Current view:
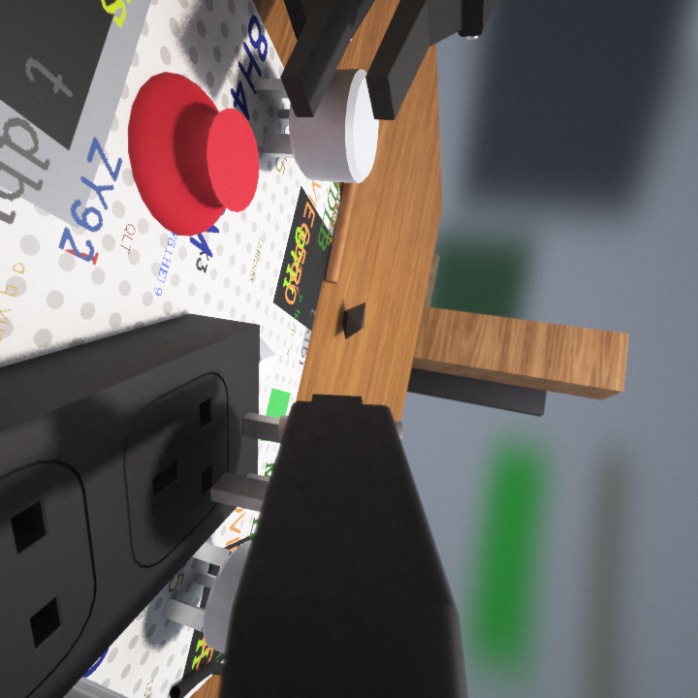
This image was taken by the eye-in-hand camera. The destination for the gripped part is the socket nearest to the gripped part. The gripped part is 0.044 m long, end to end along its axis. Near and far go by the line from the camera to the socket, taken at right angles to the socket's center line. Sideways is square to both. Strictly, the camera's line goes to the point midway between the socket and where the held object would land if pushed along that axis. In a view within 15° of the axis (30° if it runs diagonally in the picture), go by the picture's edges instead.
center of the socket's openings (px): [185, 464]
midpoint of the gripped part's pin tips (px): [230, 471]
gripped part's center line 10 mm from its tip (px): [261, 477]
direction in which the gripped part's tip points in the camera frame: [-0.97, -0.14, 0.20]
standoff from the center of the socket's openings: 6.4 mm
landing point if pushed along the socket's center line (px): [211, 466]
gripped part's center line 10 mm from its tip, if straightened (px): [260, 479]
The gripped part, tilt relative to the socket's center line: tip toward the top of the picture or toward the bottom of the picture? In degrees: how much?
2.4° down
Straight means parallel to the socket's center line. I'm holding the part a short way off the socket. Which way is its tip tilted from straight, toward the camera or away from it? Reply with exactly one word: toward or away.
toward
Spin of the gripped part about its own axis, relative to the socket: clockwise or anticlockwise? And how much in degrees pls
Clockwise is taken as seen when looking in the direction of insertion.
1.3° anticlockwise
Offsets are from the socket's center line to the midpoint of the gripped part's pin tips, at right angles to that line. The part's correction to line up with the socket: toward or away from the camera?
Toward
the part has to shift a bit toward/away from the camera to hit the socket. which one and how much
toward, 13.6 mm
